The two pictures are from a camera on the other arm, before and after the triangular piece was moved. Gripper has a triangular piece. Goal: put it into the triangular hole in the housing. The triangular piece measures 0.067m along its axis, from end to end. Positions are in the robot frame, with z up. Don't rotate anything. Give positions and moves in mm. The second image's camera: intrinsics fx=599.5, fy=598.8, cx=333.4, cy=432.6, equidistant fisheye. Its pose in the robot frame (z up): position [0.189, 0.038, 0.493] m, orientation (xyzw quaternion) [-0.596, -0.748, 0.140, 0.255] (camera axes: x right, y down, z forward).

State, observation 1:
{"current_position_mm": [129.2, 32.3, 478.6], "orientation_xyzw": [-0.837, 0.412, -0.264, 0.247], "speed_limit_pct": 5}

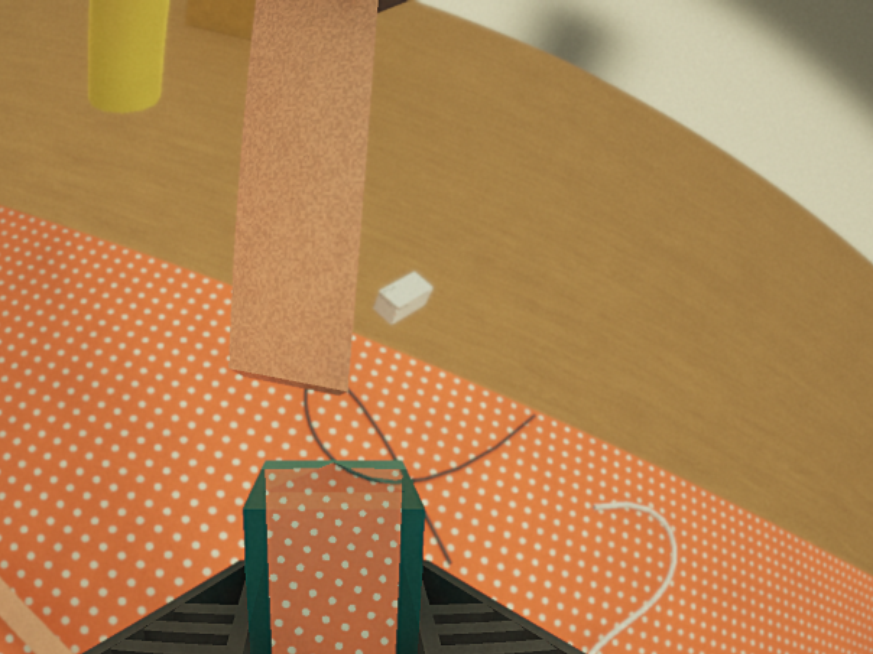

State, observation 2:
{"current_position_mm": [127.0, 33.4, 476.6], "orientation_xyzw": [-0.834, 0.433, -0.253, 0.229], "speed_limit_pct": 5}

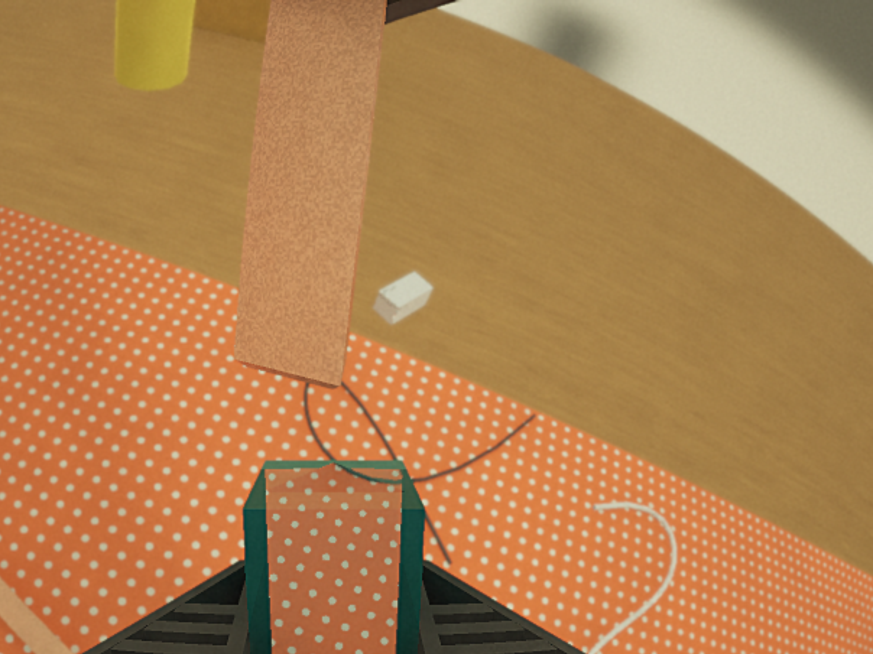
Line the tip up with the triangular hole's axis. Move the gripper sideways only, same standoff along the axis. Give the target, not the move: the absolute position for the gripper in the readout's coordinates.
[120.6, 36.5, 471.0]
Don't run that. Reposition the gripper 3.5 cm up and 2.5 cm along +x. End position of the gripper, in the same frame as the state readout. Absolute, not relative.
[152.0, 33.4, 511.6]
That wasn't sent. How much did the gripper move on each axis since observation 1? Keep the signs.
[-2.2, 1.1, -2.0]
